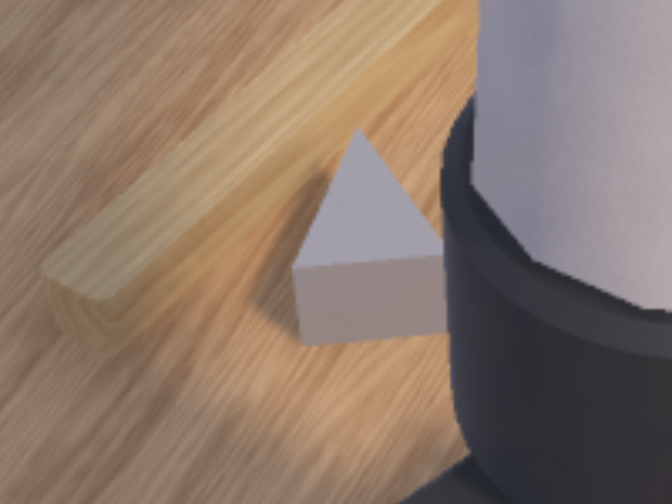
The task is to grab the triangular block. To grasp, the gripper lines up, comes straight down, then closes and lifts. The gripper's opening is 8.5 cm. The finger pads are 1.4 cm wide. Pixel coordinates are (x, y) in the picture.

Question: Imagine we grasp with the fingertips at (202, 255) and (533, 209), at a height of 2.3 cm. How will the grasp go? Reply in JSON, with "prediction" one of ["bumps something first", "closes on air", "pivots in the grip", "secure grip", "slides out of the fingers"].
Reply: {"prediction": "secure grip"}
